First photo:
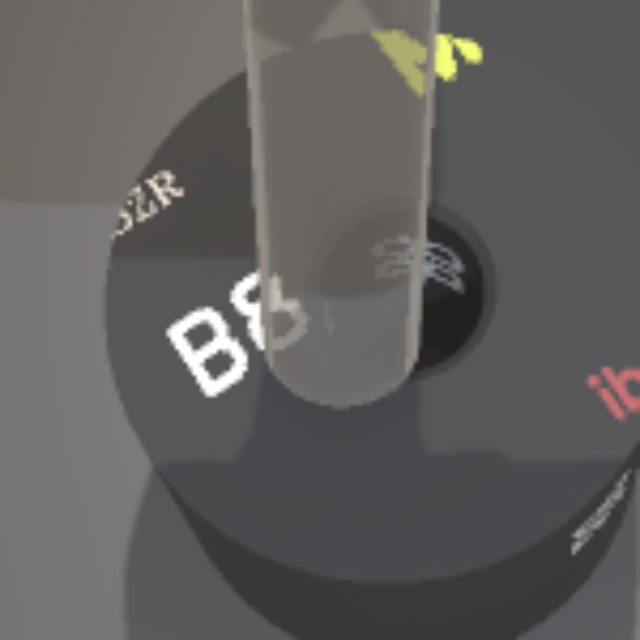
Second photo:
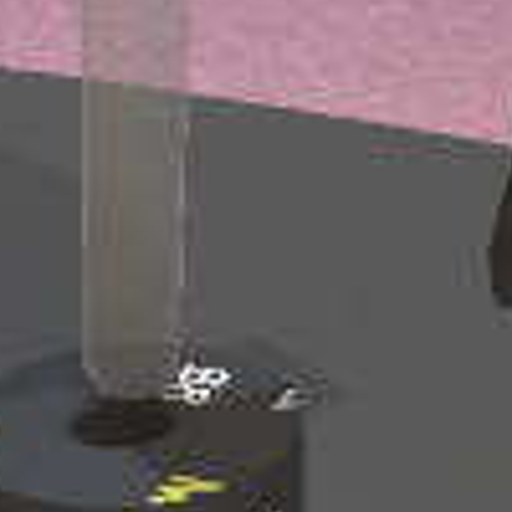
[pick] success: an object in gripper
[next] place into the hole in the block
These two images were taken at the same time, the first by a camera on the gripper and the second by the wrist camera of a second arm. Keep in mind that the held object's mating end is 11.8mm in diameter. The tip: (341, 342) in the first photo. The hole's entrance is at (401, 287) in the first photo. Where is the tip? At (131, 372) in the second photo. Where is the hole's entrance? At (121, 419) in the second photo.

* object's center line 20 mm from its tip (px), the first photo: (341, 195)
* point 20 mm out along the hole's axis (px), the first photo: (391, 201)
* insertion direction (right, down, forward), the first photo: [0.06, 0.43, 0.90]
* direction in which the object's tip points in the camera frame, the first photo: [0.00, 0.64, 0.77]
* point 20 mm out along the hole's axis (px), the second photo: (111, 270)
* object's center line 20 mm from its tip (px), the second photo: (132, 243)
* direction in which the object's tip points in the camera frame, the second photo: [-0.04, 0.76, 0.65]
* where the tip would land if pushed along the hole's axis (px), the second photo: (133, 395)
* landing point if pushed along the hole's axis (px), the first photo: (343, 354)
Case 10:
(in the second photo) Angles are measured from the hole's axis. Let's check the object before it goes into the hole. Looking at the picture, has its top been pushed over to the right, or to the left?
Right
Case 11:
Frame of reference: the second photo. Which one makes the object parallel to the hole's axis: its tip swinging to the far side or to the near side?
near side
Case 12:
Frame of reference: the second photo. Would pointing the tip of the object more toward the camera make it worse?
No
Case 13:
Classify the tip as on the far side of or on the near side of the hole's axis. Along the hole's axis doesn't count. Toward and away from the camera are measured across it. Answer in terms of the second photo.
far side
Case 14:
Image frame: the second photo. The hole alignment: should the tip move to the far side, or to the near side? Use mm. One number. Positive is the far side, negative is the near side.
-7
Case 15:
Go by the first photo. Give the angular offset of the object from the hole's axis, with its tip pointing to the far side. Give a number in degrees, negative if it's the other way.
-13
